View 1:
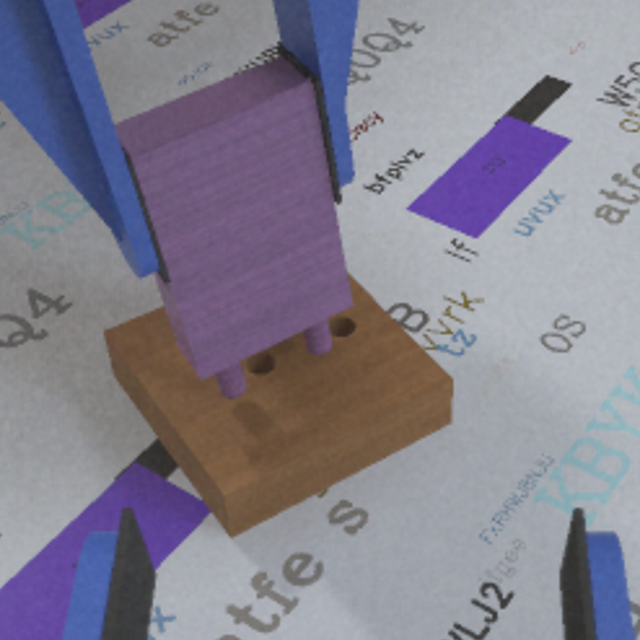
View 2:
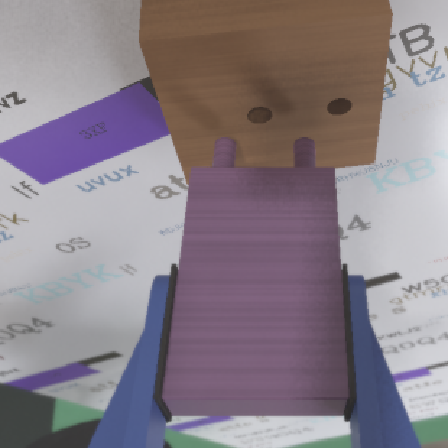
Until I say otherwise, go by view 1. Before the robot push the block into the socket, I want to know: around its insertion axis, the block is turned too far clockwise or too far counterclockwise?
Too far clockwise

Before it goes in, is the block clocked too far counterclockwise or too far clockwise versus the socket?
clockwise

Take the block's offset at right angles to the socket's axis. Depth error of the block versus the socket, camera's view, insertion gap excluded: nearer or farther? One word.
nearer

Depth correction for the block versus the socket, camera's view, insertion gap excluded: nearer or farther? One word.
farther

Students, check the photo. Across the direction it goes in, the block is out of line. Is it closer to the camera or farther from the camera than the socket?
Closer

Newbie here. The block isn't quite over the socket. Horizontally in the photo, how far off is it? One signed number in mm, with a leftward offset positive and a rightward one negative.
+5.5 mm

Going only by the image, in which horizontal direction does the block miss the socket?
Leftward

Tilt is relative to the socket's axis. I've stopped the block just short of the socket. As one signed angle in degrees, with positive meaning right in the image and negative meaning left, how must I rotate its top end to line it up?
6°
